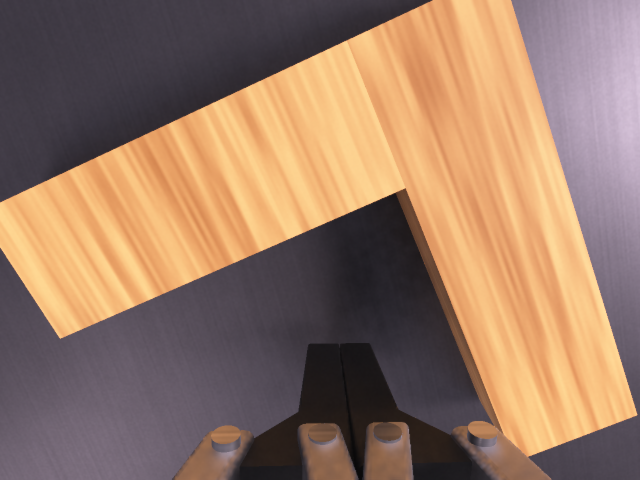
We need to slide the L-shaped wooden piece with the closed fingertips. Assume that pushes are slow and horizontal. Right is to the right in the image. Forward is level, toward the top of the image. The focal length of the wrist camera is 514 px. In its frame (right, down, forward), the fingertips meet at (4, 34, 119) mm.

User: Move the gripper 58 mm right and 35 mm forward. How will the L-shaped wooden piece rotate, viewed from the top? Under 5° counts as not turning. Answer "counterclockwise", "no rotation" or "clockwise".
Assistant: counterclockwise
